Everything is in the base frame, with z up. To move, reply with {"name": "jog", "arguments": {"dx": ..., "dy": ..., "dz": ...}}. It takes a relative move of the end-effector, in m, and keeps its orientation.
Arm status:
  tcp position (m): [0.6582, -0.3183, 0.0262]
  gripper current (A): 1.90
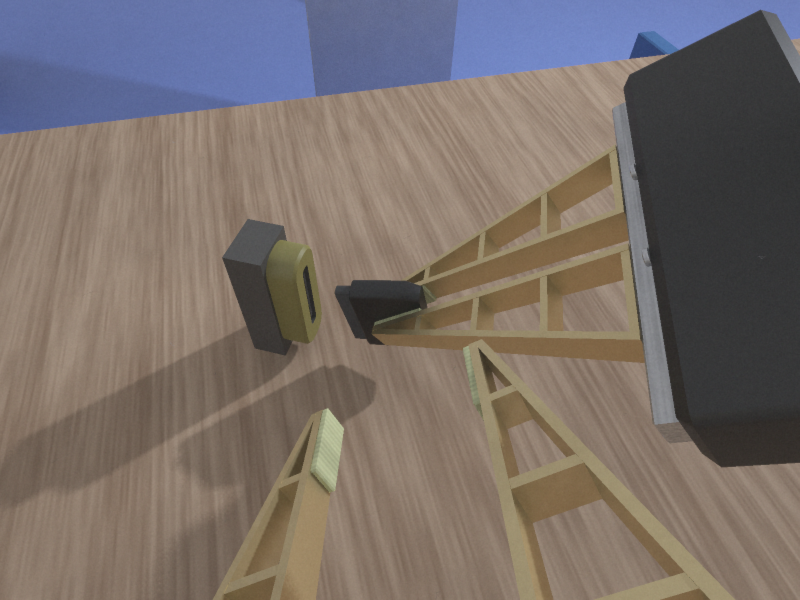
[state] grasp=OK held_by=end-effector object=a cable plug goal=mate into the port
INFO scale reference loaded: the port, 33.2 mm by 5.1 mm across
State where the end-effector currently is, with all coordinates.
[0.6582, -0.3183, 0.0262]
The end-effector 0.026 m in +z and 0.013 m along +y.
{"name": "jog", "arguments": {"dx": 0.0000, "dy": 0.0130, "dz": 0.0260}}
